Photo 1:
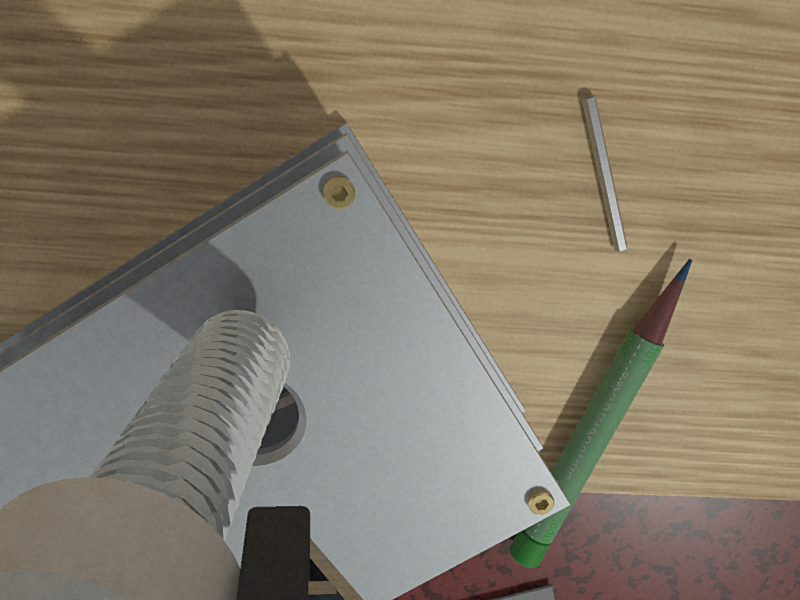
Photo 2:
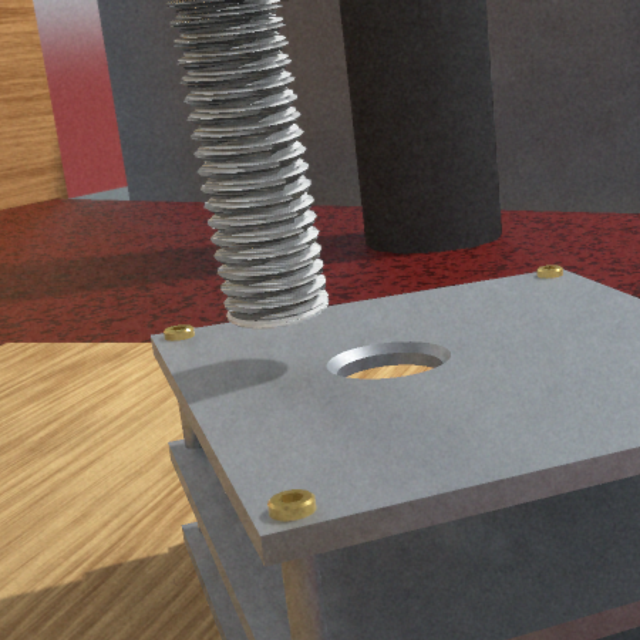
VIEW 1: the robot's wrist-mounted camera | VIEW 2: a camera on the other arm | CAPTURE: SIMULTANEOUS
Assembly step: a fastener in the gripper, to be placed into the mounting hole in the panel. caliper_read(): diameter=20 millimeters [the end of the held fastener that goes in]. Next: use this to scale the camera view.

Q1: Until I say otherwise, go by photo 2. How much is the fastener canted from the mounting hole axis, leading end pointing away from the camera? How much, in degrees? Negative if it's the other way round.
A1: +5
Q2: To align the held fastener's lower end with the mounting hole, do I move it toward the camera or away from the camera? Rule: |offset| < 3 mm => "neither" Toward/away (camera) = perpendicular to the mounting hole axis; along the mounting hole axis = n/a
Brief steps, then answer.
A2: Photo 2: leading end at (278,311), mounting hole at (389,359)
Photo 1: leading end at (242,354), mounting hole at (252,420)
Let g be the gap along the axis, d the offset away from photo 2's camera, and s the offset to the right in photo 2
s ≈ -19.7 mm
In photo 2 it looks 11.2 mm out along the axis: 0.96 g + 0.28 d + 0.01 s = 11.2
In photo 1 it looks -4.9 mm across the axis (right is positive): 0.84 d + 0.54 s = -4.9
Solving: g = 9.9 mm, d = 6.8 mm
Answer: Toward
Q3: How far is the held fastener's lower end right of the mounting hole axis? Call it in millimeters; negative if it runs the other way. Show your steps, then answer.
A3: Leading end at (278,311), mounting hole at (389,359)
Gap along the axis ≈ 9.9 mm
Pushed straight in, it lands at (285,361)
Its miss has a component of 103.4 px left
Scale that way ≈ 5.26 px/mm
Offset = 103.4 / 5.26 = 19.7 mm
Answer: -19.7
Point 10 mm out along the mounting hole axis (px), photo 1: (247,444)
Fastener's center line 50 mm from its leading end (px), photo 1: (155,512)
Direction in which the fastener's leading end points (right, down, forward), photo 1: [0.03, -0.35, 0.94]
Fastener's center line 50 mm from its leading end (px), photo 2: (231,44)
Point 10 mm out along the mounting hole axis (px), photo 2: (383,308)
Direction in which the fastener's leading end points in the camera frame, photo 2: [0.09, 0.92, 0.38]
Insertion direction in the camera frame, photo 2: [0.07, 0.96, 0.29]
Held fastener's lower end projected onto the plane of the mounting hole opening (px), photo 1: (248,334)
